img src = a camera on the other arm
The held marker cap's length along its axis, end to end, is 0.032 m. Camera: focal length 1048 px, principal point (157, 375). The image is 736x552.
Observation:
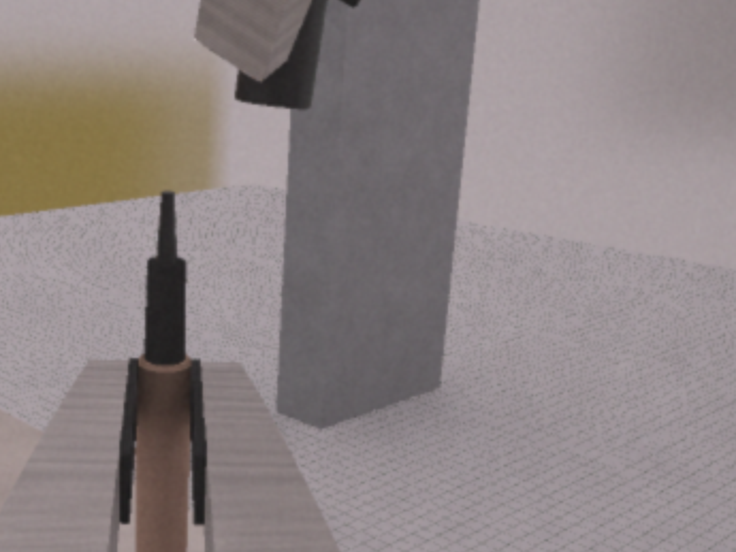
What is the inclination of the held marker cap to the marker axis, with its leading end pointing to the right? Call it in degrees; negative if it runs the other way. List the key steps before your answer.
Leading end at (272, 104)
10 mm back along its center line: (283, 29)
If it were straight, that would be at (276, 29)
The difference has a component of 6.8 px to the right
At about 7.35 px/mm, that's 6.8 / 7.35 = 0.9 mm
Its rear end leans asin(0.9 / 10) = 5° that way, so its leading end points to the left
=> -5

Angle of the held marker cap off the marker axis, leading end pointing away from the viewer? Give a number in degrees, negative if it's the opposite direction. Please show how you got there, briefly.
If it were straight, the held marker cap would be seen about 82° from end-on
It's seen about 86° from end-on
Its rear end leans 86 - 82 = 4° away from the viewer, so its leading end points toward the viewer
=> -4

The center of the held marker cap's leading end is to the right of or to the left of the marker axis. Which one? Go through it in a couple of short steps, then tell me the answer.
Leading end at (272, 104), marker at (168, 192)
Gap along the axis ≈ 15.1 mm
Pushed straight on, it lands at (266, 210)
Its miss has a component of 98.9 px to the right
Scale that way ≈ 6.66 px/mm
Offset = 98.9 / 6.66 = 14.8 mm
=> Right

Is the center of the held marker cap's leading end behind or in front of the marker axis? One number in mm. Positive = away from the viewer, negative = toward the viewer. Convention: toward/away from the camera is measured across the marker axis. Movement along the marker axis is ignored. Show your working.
Leading end at (272, 104), marker at (168, 192)
Gap along the axis ≈ 15.1 mm
Pushed straight on, it lands at (266, 210)
Its miss has a component of 15.1 px toward the viewer
Scale that way ≈ 1.55 px/mm
Offset = 15.1 / 1.55 = 9.7 mm
=> -9.7
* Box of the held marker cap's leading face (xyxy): [234, 98, 310, 109]
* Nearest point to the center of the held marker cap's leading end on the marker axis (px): (169, 92)
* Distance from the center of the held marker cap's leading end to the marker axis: 17.8 mm
